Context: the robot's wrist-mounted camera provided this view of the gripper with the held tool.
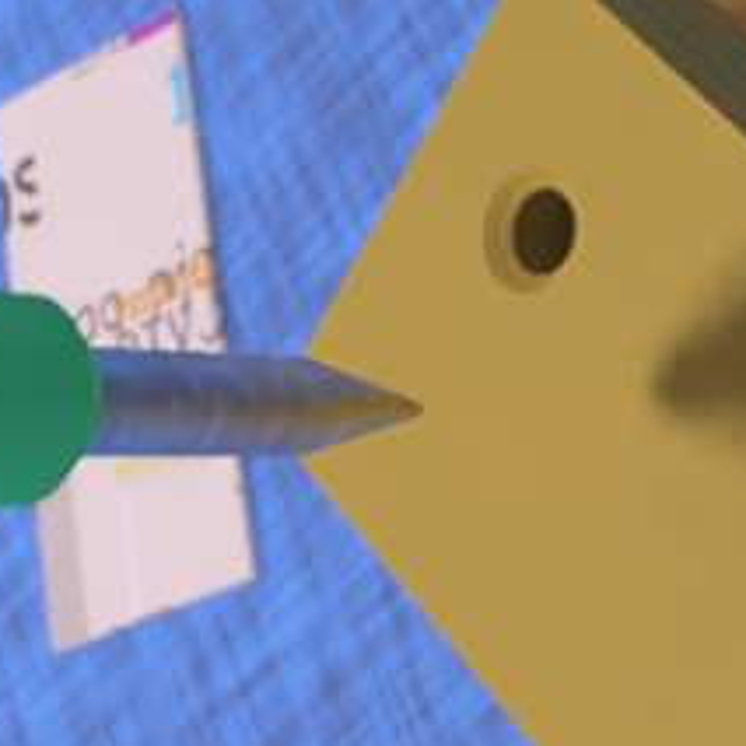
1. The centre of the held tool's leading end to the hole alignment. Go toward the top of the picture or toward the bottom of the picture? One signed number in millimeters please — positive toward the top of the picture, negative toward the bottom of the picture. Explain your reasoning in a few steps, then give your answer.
Tip at [418, 409], hole at [528, 229]
Gap along the axis ≈ 14.2 mm
Pushed straight in, it lands at [592, 417]
Its miss has a component of 180.8 px toward the bottom of the picture
Scale that way ≈ 15.16 px/mm
Offset = 180.8 / 15.16 = 11.9 mm
Answer: 11.9
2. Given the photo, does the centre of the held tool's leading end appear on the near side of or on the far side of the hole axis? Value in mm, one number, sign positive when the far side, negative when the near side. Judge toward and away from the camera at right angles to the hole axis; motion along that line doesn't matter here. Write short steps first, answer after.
Tip at [418, 409], hole at [528, 229]
Gap along the axis ≈ 14.2 mm
Pushed straight in, it lands at [592, 417]
Its miss has a component of 83.9 px to the near side
Scale that way ≈ 11.01 px/mm
Offset = 83.9 / 11.01 = 7.6 mm
Answer: -7.6
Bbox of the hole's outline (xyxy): [497, 185, 561, 273]
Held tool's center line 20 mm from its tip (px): [106, 401]
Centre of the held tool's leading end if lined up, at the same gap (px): [354, 204]
